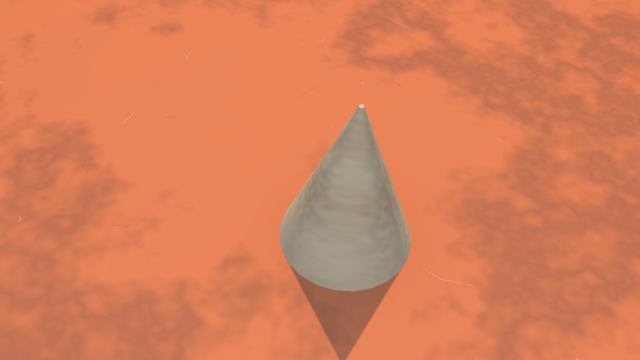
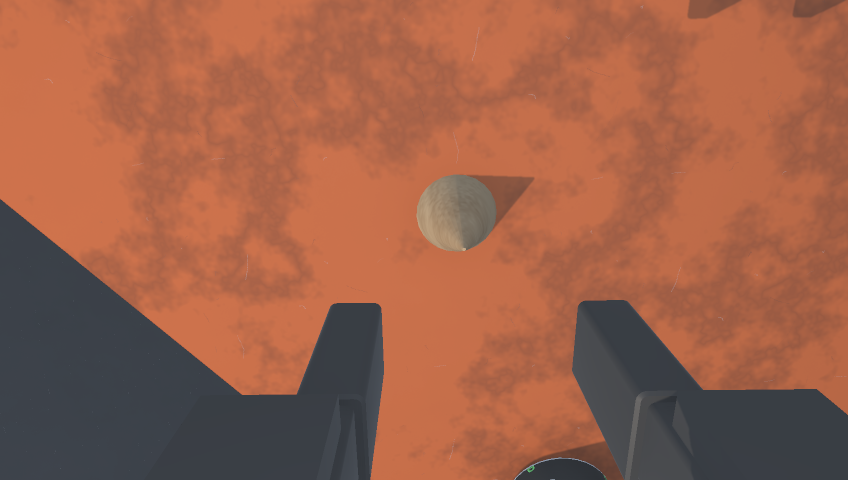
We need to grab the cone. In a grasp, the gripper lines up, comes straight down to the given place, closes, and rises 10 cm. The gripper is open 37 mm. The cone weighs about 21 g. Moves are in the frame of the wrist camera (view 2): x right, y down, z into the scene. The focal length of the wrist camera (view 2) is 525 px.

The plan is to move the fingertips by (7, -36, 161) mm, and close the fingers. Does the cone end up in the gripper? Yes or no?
No

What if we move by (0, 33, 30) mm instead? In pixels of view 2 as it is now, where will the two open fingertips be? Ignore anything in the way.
(392, 450) and (540, 448)

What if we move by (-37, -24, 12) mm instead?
(215, 220) and (386, 218)

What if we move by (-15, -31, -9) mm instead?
(295, 175) and (504, 172)

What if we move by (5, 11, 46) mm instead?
(415, 347) and (546, 345)

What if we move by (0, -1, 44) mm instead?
(395, 305) and (528, 304)

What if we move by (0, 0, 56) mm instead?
(397, 304) and (520, 303)
